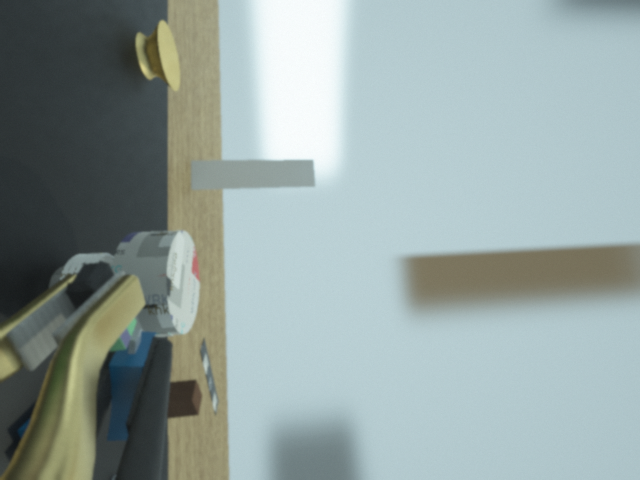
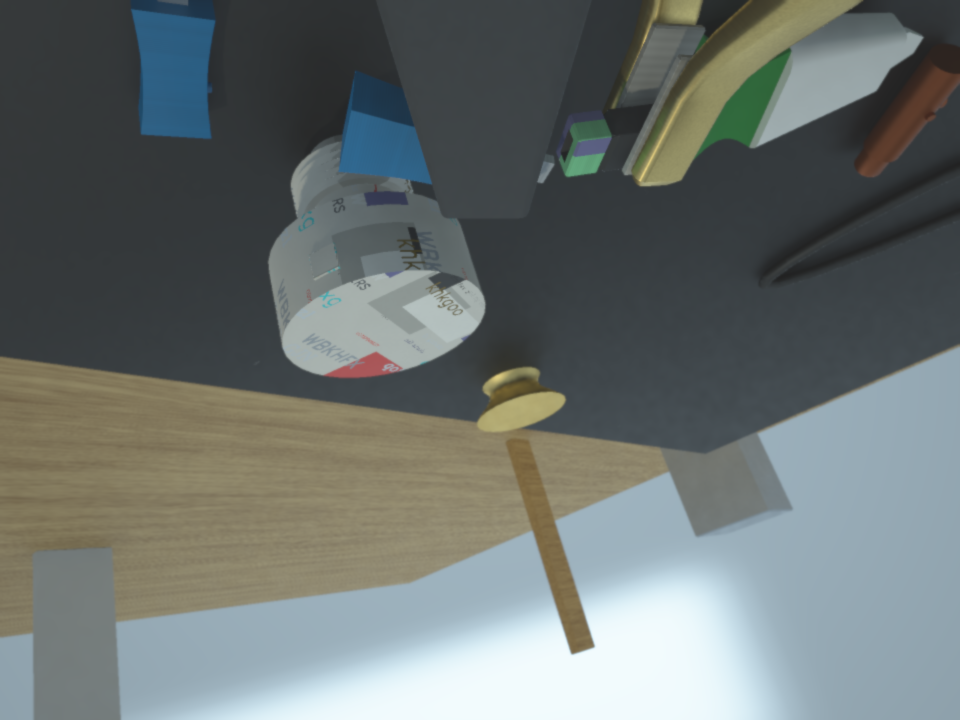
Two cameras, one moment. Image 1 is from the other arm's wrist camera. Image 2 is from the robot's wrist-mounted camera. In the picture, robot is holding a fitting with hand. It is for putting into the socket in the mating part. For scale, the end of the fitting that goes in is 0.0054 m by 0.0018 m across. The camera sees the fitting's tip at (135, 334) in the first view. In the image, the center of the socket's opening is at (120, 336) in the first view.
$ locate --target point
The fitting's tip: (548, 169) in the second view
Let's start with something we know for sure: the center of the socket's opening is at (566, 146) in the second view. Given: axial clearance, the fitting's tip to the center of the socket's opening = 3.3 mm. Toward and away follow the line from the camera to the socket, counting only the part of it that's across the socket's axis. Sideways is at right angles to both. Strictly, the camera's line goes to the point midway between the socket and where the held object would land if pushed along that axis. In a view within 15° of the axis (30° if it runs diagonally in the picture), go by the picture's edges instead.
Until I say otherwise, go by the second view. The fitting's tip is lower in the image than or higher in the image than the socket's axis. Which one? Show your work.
Tip at (548, 169), socket at (566, 146)
Gap along the axis ≈ 3.3 mm
Pushed straight in, it lands at (565, 167)
Its miss has a component of 20.8 px toward the bottom of the picture
Scale that way ≈ 5.81 px/mm
Offset = 20.8 / 5.81 = 3.6 mm
Answer: lower

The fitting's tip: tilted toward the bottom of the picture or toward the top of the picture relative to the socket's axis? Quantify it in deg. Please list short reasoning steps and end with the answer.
Tip at (548, 169)
30 mm back along its center line: (383, 131)
If it were straight, that would be at (383, 193)
The difference has a component of 61.2 px toward the top of the picture
At about 6.23 px/mm, that's 61.2 / 6.23 = 9.8 mm
Its rear end leans asin(9.8 / 30) = 19° that way, so its tip points toward the bottom of the picture
Answer: 19° down
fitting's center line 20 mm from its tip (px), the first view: (132, 383)
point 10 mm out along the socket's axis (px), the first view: (131, 358)
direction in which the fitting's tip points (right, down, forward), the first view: [0.26, -0.90, -0.35]
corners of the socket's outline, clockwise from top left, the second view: (568, 128), (573, 139), (564, 163), (560, 152)
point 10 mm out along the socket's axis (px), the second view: (513, 153)
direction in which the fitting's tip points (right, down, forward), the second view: [0.95, 0.13, 0.29]
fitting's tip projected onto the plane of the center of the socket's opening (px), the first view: (131, 326)
